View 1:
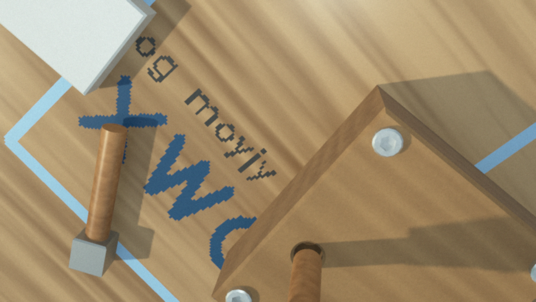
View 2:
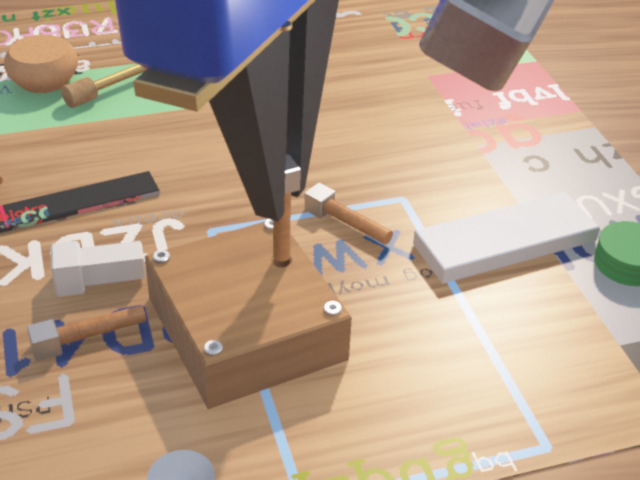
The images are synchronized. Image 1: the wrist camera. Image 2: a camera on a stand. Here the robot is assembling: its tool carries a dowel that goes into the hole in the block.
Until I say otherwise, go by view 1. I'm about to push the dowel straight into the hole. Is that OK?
Yes. It's lined up and straight, so push it straight in.
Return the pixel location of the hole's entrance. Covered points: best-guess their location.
[307, 256]
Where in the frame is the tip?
[307, 261]
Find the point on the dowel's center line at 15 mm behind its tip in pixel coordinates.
[304, 297]
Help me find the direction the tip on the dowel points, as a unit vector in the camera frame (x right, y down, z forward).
[0.12, -0.32, 0.94]
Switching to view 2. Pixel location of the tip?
[281, 255]
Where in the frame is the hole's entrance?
[281, 260]
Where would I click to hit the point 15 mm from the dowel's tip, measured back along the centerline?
[281, 226]
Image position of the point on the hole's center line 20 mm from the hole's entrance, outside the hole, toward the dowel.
[281, 222]
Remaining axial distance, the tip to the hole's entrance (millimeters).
2.6 mm
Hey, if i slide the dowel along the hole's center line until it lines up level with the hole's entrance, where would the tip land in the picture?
[281, 260]
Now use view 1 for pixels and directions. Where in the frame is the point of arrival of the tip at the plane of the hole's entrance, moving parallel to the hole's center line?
[308, 256]
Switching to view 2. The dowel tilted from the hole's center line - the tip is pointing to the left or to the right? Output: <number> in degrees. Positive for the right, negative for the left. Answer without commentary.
0
